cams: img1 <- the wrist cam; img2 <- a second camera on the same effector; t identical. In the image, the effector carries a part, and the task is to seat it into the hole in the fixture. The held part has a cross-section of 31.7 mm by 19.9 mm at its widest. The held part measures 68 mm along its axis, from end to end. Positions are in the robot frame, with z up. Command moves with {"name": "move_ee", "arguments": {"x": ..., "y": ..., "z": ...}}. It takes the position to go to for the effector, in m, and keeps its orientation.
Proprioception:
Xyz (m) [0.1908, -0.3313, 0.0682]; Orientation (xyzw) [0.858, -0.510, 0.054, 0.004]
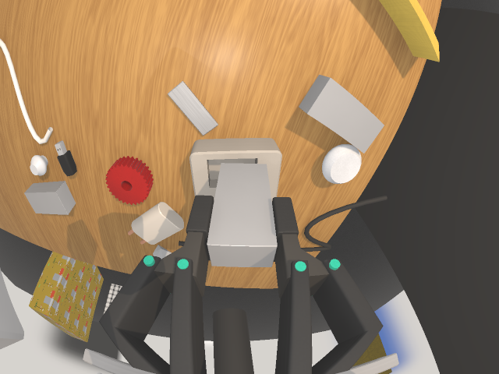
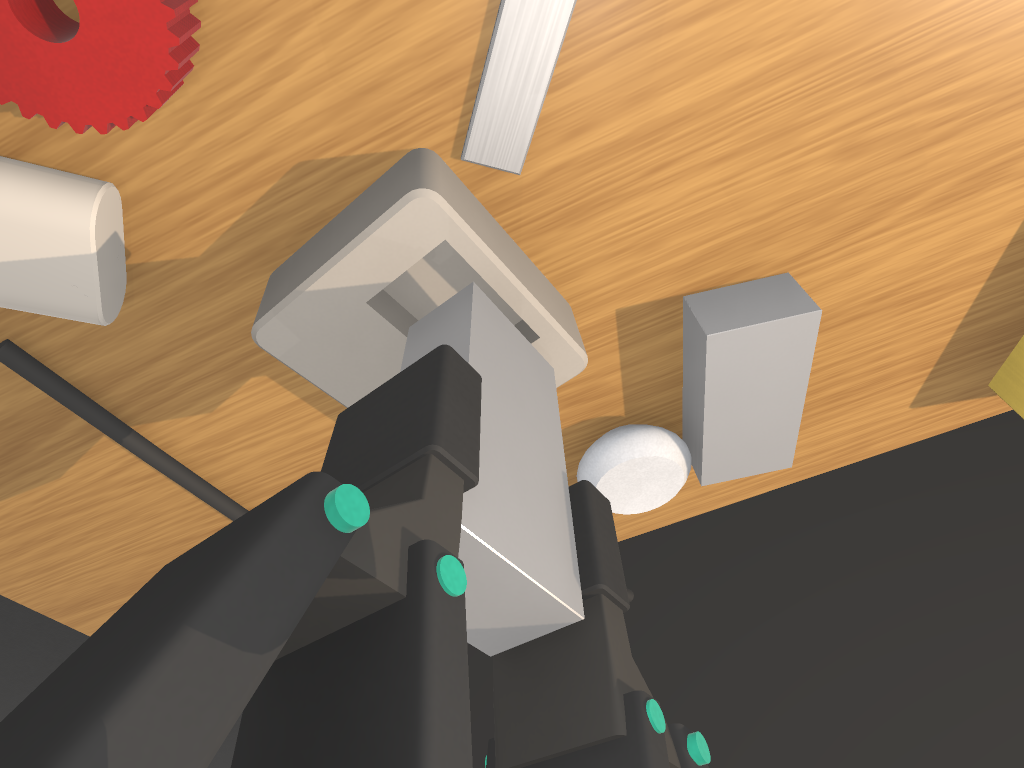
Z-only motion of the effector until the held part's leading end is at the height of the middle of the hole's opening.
{"name": "move_ee", "arguments": {"x": 0.1908, "y": -0.3313, "z": 0.0634}}
